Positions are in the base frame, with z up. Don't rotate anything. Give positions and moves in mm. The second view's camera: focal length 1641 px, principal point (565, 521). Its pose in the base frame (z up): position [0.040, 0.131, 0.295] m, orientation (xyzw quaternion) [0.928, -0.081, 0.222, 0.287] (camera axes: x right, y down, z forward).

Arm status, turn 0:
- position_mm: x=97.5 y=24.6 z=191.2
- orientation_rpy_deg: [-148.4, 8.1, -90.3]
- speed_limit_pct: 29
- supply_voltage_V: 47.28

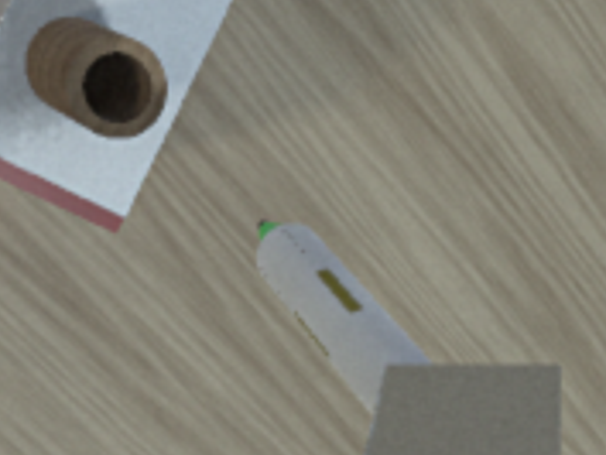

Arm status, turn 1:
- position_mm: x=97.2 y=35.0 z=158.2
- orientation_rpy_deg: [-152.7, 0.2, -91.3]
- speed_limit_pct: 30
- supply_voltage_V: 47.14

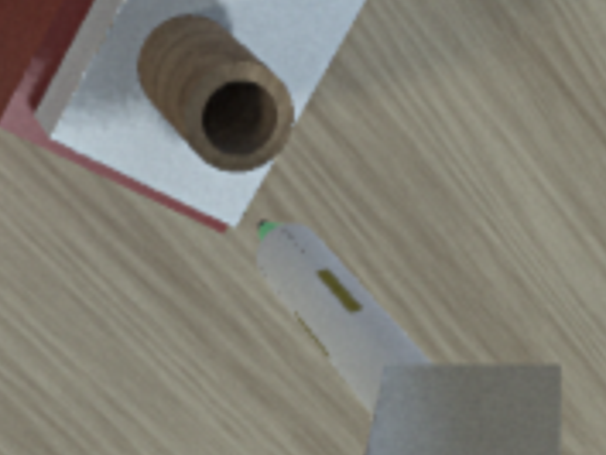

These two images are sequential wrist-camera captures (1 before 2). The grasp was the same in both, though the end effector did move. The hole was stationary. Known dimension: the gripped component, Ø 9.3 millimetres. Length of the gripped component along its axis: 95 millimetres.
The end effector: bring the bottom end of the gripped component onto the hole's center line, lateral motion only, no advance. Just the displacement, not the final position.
x=-0.6 y=15.2 z=0.0

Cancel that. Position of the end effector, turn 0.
x=97.5 y=24.6 z=191.2

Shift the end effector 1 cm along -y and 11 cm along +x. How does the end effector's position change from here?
x=110.0 y=-10.0 z=0.0
